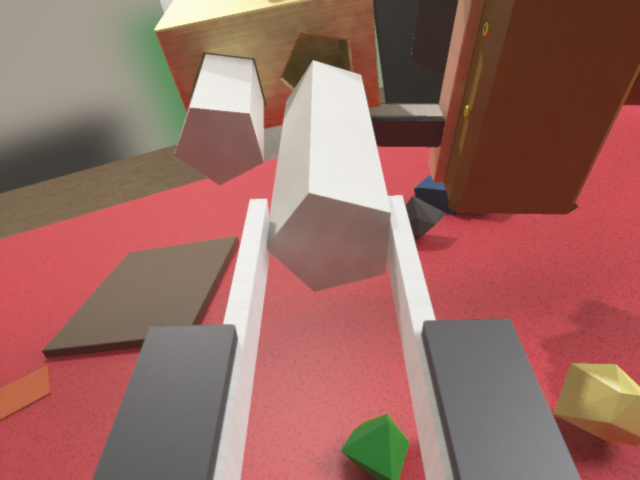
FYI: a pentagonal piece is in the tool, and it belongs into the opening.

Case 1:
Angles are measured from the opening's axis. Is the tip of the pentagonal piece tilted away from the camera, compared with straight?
Yes

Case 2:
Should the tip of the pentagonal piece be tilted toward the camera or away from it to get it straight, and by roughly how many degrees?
Toward the camera, 3°

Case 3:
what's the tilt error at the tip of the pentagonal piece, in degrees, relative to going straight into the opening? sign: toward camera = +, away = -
-3°

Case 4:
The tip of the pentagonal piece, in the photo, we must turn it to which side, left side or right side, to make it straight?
left

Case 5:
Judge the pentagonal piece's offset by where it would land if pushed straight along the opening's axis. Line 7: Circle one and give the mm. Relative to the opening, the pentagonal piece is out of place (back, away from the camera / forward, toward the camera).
Back, away from the camera, 4 mm

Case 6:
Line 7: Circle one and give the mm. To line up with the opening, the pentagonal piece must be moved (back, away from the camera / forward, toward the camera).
Forward, toward the camera, 4 mm

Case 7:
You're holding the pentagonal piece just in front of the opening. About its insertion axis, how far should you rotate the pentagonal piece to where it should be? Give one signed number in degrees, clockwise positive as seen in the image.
-8°

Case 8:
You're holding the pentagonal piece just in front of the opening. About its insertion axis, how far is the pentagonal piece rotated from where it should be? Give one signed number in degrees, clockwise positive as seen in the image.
+8°

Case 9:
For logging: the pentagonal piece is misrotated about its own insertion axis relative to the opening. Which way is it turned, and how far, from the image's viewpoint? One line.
clockwise 8 degrees
